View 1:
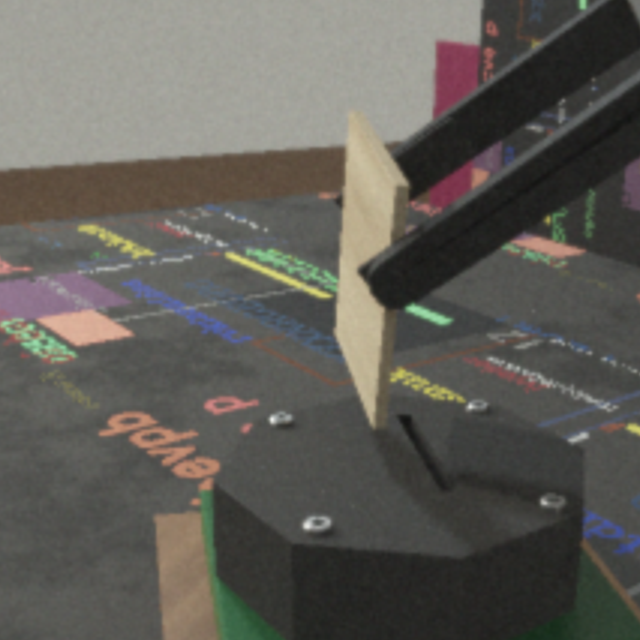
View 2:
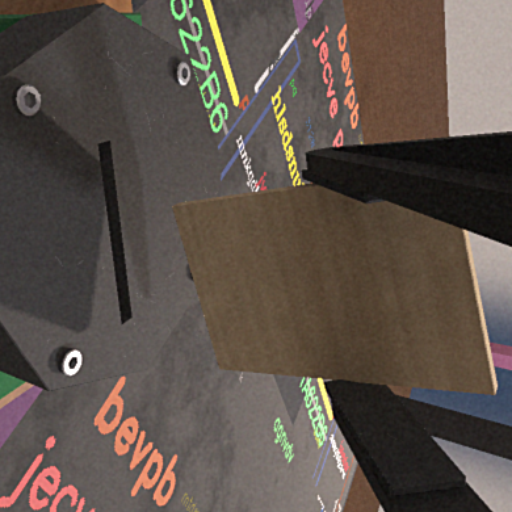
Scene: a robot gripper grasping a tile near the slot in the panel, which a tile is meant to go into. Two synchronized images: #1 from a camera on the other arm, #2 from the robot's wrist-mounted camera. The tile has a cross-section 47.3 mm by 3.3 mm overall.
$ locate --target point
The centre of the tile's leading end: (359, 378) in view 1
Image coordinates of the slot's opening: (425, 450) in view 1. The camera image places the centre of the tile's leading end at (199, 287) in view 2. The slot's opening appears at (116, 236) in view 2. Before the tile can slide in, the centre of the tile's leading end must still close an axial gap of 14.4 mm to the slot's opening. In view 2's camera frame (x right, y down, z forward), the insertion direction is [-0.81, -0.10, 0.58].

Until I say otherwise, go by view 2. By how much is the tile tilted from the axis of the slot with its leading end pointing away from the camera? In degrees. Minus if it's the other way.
6
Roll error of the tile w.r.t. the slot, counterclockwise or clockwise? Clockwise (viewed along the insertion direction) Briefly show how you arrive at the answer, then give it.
Across its leading end, its midline runs from (174, 204) to (222, 366)
Matched to the slot, that would run from (176, 203) to (220, 367)
So it's rolled about 2° counterclockwise
Answer: counterclockwise
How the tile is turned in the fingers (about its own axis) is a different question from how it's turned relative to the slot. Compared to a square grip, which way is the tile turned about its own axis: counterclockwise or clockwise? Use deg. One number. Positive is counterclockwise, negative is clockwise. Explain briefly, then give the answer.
Across its leading end, its midline runs from (174, 204) to (222, 366)
Square in the fingers, that would run from (180, 202) to (217, 370)
So it's rolled about 6° counterclockwise
Answer: 6
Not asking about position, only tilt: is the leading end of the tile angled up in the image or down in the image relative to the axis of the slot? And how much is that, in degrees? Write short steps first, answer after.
Leading end at (199, 287)
50 mm back along its center line: (389, 283)
If it were straight, that would be at (394, 328)
The difference has a component of 42.9 px up in the image
At about 4.7 px/mm, that's 42.9 / 4.7 = 9.1 mm
Its rear end leans asin(9.1 / 50) = 10° that way, so its leading end points down in the image
Answer: down, 10°
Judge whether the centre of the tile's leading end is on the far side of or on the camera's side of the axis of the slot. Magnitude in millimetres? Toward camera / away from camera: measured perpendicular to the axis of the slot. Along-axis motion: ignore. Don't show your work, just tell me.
far side, 20.9 mm
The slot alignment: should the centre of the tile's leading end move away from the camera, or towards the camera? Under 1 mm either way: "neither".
towards
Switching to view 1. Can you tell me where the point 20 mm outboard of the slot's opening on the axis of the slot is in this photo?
(427, 379)
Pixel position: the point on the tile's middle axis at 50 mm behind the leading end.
(372, 208)
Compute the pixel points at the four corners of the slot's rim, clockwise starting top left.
(395, 415), (411, 414), (458, 490), (441, 491)
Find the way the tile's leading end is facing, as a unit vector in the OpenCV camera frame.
[-0.14, 0.83, 0.55]
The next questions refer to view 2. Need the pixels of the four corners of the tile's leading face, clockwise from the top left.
(171, 206), (178, 202), (224, 363), (219, 369)
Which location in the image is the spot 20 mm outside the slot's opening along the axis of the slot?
(180, 246)
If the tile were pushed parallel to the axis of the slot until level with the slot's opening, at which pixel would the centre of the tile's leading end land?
(156, 278)
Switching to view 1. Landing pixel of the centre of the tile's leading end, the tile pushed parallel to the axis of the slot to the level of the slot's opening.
(358, 427)
